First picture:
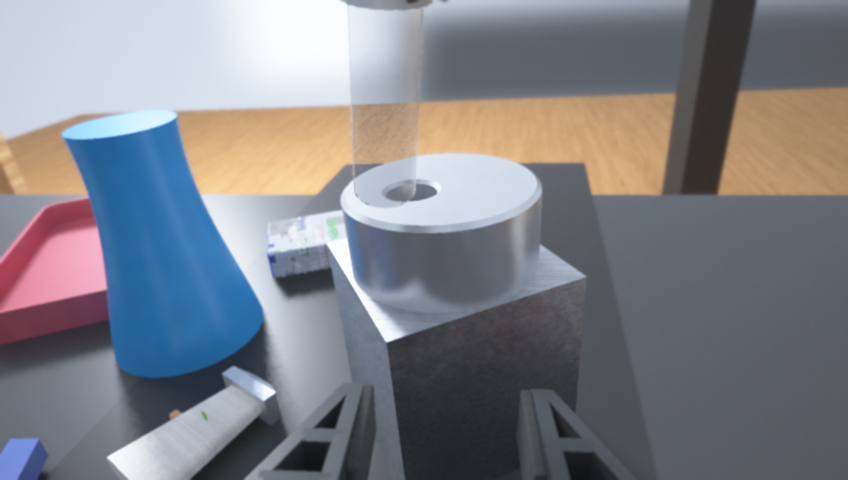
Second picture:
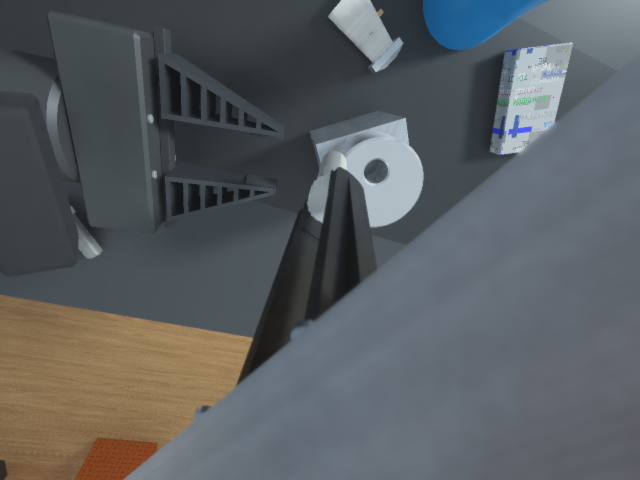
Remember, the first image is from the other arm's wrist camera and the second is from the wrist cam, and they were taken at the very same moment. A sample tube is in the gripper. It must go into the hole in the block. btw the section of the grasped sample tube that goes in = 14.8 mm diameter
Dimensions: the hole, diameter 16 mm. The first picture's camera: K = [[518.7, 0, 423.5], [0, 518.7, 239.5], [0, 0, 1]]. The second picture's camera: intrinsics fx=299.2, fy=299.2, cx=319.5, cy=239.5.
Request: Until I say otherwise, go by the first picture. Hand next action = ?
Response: Swing the sample tube's back end 6° to the left and 10° away from the viewer, pivoting on its tip. Move the sample tube 7.3 mm to the right and 30.2 mm away from the viewer. Then guide it straight in.
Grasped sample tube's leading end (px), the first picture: (384, 193)
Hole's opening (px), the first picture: (411, 189)
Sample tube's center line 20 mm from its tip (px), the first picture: (384, 115)
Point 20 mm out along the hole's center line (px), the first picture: (405, 125)
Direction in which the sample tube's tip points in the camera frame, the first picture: [-0.05, 0.80, 0.59]
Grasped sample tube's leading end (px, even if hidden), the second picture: (333, 163)
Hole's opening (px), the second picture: (376, 172)
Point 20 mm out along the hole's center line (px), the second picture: (385, 180)
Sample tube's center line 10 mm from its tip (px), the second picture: (333, 168)
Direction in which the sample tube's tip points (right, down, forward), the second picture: [0.08, -0.54, 0.84]
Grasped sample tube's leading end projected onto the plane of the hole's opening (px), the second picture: (331, 158)
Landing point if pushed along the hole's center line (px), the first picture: (389, 236)
